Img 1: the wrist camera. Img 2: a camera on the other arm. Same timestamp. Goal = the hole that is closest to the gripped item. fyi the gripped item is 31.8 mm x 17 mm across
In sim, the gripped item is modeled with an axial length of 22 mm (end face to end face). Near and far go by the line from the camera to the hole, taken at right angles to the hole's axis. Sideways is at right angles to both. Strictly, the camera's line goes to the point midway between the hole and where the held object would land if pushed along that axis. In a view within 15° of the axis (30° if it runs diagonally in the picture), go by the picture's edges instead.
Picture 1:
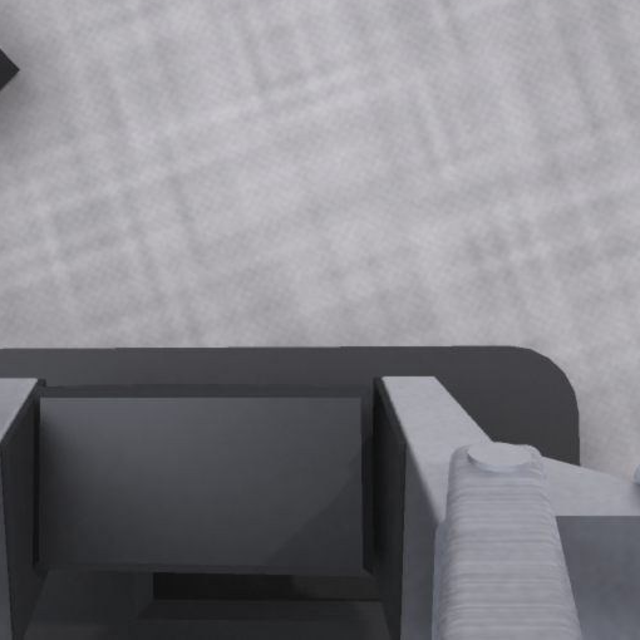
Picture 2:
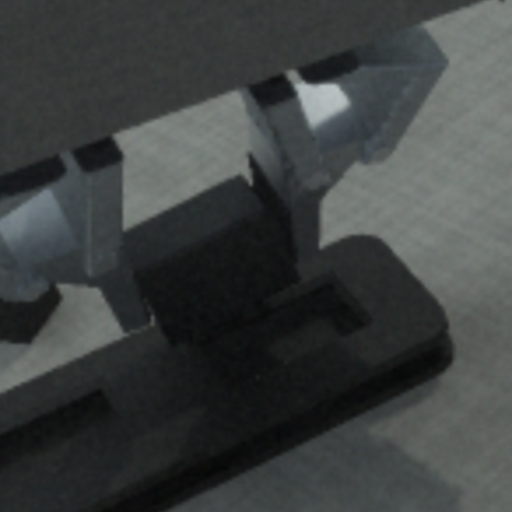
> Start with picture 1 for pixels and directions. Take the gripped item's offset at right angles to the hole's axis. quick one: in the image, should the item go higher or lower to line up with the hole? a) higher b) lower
b
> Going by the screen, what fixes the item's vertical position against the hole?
Bring it lower
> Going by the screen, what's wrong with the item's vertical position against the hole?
It's high
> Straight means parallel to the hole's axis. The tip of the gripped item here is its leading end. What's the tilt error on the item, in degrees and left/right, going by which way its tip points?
3.7° right
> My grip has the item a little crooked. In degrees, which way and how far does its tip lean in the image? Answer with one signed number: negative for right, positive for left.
-3.7°
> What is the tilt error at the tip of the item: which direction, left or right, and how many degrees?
Right, 3.7°
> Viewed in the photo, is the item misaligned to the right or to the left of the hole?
Left
